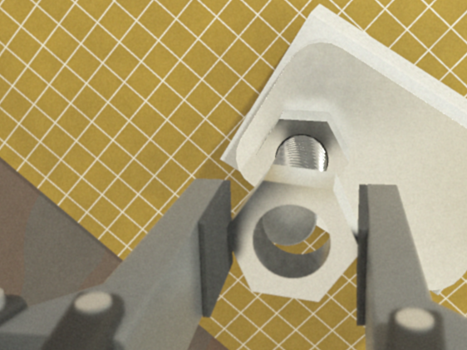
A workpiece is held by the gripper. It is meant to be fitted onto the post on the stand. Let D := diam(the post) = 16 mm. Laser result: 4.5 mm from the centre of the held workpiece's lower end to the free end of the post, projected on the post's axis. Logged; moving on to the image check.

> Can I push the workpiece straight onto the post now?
No. Tilt the workpiece's tail end 2.5 degrees away from the camera, pivoting on its leading end. Shift the workpiece 3.1 mm left and 2.0 mm away from the camera. Then guide it straight on.
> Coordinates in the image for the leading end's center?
[297, 220]
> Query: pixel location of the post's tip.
[285, 217]
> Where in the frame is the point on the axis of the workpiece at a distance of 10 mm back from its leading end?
[293, 235]
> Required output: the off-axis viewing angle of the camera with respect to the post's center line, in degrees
23.2
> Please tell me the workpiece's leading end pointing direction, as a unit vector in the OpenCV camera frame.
[0.13, -0.23, 0.96]
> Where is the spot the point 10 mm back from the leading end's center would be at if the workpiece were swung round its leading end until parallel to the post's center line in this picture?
[293, 238]
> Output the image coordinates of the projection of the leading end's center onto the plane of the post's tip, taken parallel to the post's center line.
[299, 213]
